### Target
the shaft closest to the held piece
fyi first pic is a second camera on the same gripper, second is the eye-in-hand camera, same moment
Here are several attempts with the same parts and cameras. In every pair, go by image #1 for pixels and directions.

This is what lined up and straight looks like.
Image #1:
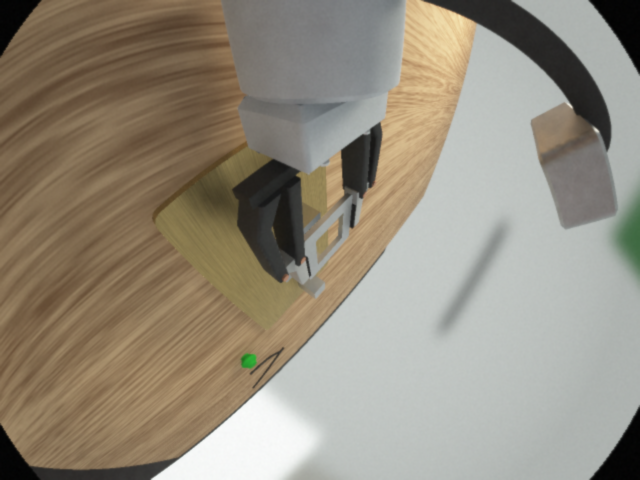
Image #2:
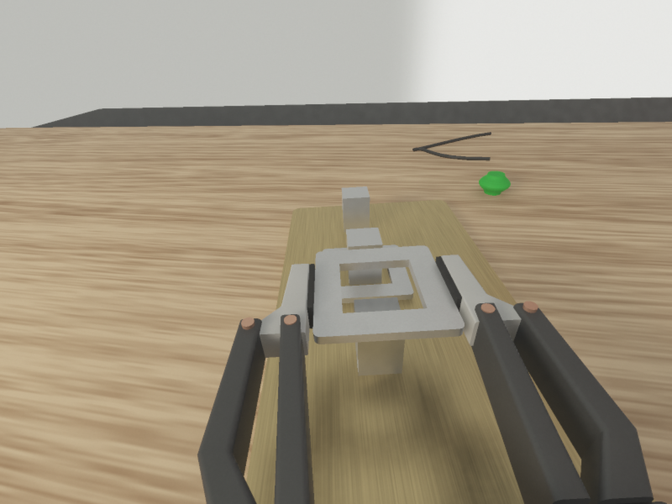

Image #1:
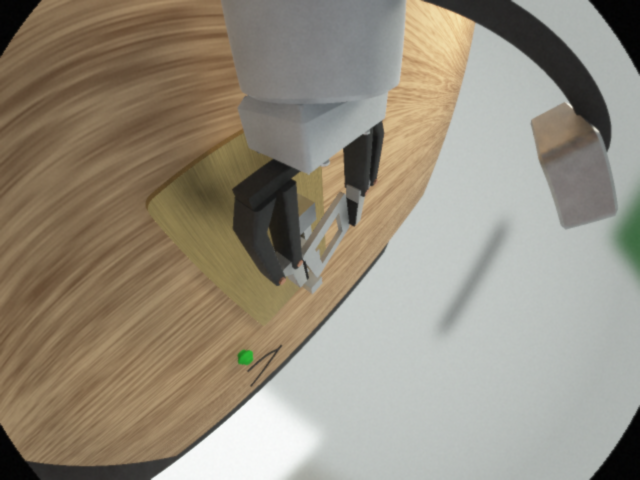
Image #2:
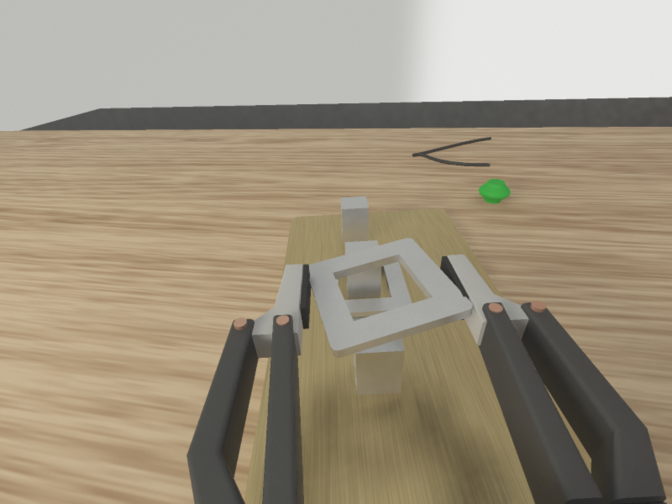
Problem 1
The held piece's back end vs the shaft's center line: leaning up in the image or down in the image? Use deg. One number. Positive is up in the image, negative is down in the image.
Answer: 5

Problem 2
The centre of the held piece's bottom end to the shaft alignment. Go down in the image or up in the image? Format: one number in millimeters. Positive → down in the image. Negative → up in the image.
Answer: -4.3

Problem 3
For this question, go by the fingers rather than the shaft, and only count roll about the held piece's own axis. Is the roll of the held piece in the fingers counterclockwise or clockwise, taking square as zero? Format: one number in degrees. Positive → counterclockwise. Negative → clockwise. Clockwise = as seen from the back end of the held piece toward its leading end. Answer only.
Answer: 13
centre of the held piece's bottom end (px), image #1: [325, 237]
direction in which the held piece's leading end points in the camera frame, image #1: [-0.83, -0.43, 0.35]

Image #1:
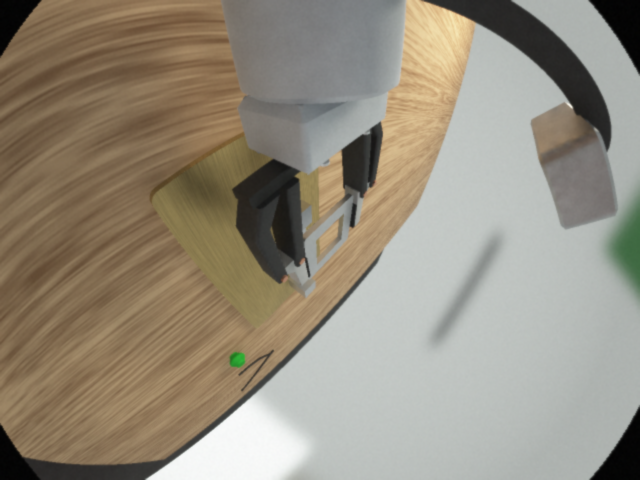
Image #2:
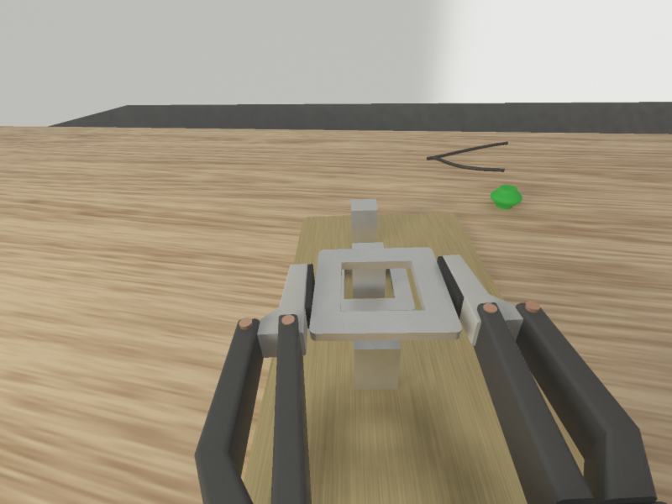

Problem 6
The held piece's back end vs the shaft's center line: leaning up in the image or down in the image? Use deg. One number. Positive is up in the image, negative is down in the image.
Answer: 0

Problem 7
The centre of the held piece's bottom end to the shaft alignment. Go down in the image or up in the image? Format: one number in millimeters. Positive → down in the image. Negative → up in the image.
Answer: -1.2

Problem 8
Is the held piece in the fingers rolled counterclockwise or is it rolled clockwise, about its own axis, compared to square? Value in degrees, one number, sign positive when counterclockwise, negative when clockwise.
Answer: -3
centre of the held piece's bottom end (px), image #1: [325, 236]
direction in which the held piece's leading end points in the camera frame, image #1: [-0.77, -0.51, 0.40]

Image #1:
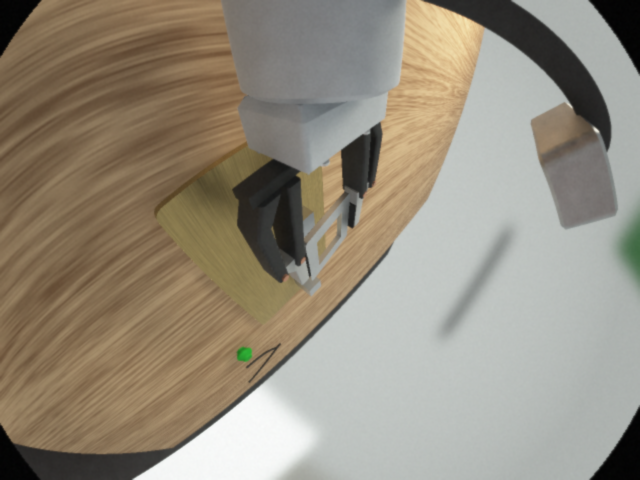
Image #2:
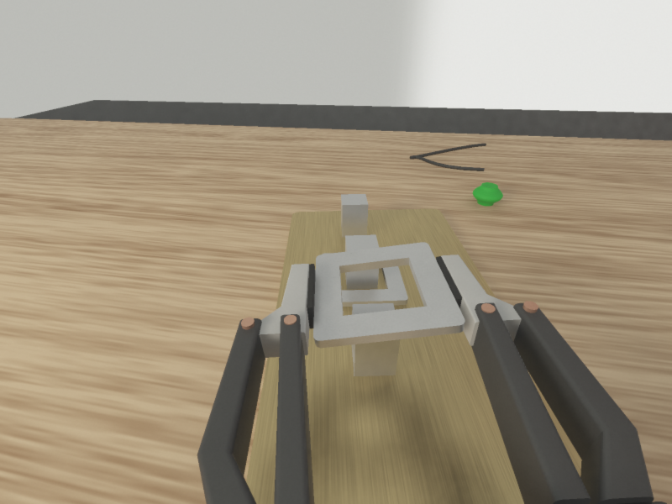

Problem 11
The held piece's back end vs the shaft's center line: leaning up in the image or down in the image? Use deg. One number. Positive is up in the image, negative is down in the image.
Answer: 6

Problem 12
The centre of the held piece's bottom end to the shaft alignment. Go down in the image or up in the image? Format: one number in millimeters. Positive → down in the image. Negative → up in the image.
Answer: 2.5

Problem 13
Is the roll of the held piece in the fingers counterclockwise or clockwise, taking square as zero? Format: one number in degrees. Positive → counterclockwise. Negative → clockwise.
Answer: 0
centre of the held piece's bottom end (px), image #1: [325, 237]
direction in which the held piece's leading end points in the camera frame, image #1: [-0.82, -0.45, 0.37]

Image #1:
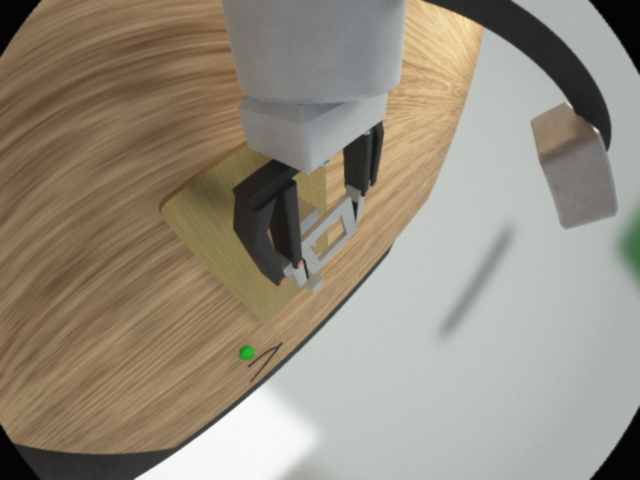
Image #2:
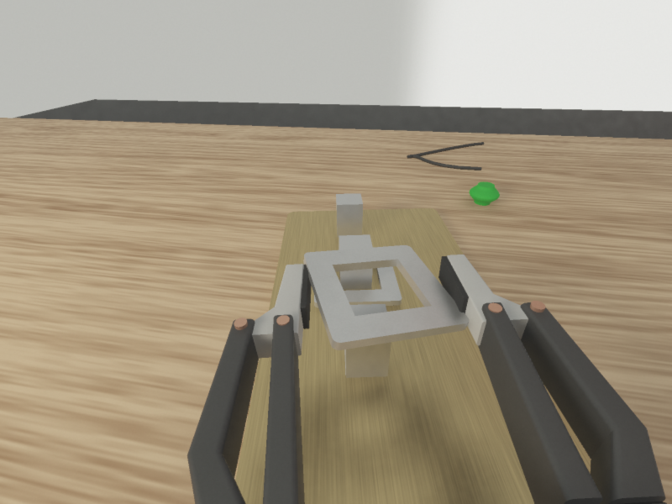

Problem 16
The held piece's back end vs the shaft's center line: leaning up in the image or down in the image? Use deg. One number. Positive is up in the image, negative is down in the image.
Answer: -5

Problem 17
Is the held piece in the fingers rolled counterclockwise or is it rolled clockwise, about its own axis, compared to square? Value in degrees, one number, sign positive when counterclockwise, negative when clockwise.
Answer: 14
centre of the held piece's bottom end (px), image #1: [326, 236]
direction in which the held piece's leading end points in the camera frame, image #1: [-0.67, -0.59, 0.45]
